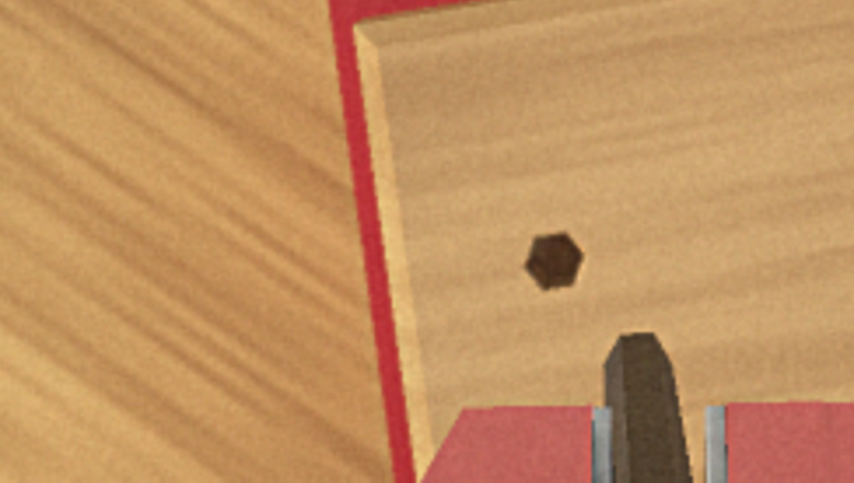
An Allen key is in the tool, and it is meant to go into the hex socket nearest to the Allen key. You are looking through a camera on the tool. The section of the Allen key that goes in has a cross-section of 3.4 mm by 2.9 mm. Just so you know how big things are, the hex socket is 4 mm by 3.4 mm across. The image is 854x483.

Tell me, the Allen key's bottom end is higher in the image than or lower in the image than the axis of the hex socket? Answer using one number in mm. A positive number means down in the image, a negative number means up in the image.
-2.5
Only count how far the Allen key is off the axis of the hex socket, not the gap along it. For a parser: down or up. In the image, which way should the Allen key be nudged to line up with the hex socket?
down
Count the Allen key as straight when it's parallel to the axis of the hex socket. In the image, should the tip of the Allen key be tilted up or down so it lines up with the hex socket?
up
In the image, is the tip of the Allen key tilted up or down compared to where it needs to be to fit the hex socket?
down
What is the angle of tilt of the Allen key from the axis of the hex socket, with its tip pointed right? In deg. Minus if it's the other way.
-2
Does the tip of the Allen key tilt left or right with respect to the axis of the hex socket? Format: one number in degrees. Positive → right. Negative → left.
-2
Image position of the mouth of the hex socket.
[555, 261]
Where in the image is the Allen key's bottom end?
[637, 363]
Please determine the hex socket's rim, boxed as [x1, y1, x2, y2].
[527, 233, 584, 290]
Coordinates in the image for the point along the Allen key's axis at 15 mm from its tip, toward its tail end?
[644, 434]
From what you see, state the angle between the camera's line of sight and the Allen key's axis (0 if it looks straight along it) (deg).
11°
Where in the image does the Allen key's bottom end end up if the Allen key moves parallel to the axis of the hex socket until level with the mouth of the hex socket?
[641, 221]
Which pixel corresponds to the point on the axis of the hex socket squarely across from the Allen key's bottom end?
[522, 417]
